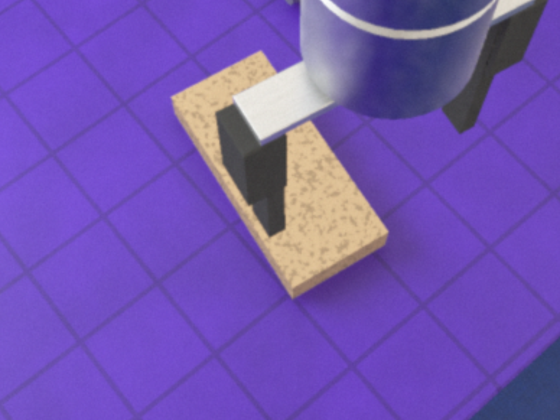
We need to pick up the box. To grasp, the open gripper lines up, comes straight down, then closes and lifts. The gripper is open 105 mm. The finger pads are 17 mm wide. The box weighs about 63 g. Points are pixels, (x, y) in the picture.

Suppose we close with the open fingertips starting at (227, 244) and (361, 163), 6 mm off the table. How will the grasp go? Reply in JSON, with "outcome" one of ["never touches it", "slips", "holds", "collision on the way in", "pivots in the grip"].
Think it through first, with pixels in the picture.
Way in: clear.
The fingers overlap it by 17 mm from their tips.
Width at the pads: 69 mm
Once gripped, the pads press on it head-on.
Weight: about 63 g
Center of mass: (276, 169), 25 mm horizontally from the middle of where it's gripped
The pads can hold that.
Answer: {"outcome": "holds"}
